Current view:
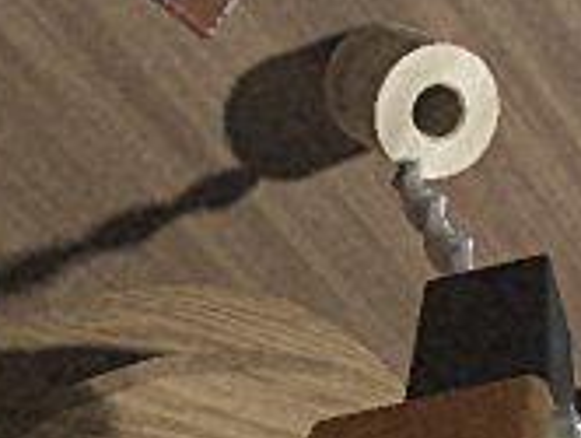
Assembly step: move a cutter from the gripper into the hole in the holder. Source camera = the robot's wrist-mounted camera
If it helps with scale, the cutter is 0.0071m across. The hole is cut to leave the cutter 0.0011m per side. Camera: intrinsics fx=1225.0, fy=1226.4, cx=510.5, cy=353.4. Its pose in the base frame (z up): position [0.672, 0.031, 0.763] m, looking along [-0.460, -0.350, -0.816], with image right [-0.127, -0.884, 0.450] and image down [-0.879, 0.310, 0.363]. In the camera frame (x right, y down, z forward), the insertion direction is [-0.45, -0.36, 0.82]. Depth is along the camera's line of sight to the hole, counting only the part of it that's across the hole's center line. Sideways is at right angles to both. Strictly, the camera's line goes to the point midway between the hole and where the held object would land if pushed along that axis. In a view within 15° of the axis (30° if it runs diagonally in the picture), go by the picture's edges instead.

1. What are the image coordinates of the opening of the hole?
[438, 112]

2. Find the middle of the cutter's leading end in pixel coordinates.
[407, 173]

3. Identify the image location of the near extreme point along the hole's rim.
[417, 99]

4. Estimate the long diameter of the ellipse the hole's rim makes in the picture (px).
55 px

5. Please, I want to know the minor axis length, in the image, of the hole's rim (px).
48 px

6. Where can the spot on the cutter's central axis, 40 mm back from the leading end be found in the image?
[460, 267]

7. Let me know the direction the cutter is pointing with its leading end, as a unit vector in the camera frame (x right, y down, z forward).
[-0.26, -0.46, 0.85]

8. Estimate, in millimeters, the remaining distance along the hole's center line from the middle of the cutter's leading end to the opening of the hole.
1 mm

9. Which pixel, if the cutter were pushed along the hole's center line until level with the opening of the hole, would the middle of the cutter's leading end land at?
[405, 172]

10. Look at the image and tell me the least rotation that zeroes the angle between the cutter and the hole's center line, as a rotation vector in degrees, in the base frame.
[12, 3, 0]

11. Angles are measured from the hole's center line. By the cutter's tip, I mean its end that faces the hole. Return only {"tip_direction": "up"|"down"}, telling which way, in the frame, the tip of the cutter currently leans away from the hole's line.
{"tip_direction": "up"}

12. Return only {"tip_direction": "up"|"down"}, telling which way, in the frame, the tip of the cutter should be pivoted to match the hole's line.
{"tip_direction": "down"}

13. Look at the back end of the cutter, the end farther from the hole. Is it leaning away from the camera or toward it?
Toward it

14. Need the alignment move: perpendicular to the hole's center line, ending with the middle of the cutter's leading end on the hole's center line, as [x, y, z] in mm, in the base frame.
[8.6, -7.7, 0.0]

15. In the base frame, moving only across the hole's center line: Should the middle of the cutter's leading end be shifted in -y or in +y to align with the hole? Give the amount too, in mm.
-y, 8 mm
